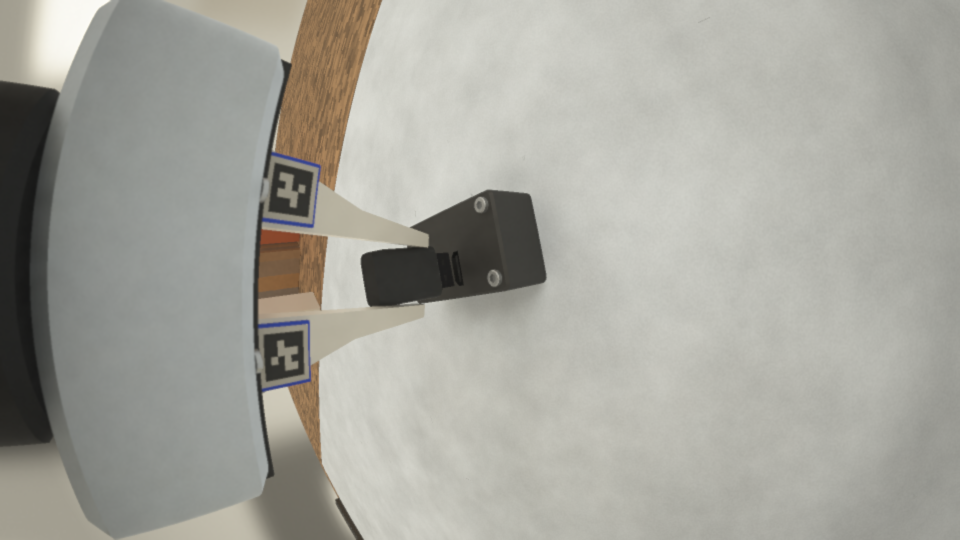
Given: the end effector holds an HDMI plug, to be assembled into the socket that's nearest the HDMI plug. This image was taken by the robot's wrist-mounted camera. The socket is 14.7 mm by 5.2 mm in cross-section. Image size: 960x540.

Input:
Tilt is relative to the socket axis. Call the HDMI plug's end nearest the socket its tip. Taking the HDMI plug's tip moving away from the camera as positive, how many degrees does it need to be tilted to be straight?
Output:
-6°
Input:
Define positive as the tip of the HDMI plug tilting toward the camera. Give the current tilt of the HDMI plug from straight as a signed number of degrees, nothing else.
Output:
-6
